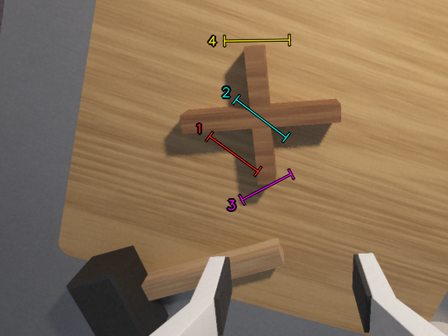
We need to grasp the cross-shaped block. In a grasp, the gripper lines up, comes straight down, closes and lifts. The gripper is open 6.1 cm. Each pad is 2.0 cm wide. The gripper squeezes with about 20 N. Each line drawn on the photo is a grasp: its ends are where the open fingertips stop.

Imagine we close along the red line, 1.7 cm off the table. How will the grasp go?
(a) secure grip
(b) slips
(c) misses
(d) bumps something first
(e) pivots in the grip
d
